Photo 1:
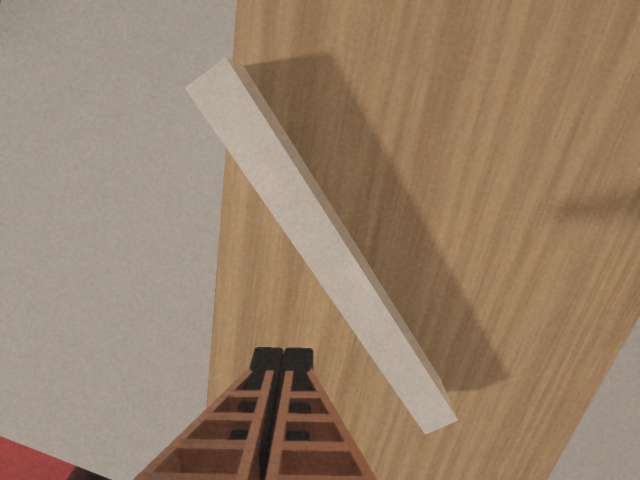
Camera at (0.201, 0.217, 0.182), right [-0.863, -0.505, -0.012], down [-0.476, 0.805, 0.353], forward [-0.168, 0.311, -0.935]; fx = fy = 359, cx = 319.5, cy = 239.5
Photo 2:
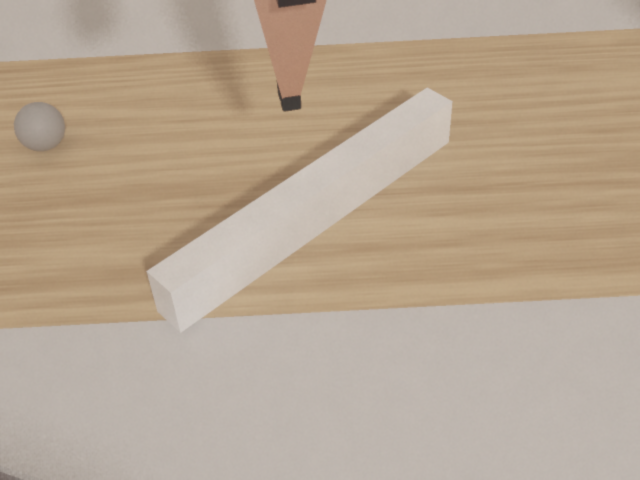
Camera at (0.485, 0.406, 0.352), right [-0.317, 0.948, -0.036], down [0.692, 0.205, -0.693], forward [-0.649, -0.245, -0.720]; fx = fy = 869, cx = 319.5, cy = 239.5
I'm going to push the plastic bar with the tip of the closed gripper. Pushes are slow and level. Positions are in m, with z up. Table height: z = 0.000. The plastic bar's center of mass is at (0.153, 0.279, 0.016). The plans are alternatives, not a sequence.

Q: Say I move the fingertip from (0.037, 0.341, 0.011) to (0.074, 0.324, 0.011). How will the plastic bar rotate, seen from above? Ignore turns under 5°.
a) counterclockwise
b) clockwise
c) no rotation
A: c

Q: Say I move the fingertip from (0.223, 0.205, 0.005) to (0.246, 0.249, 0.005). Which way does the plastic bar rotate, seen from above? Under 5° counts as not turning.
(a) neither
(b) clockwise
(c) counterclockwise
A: c

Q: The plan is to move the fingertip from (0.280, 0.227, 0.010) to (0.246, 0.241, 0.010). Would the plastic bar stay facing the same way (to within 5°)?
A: Yes
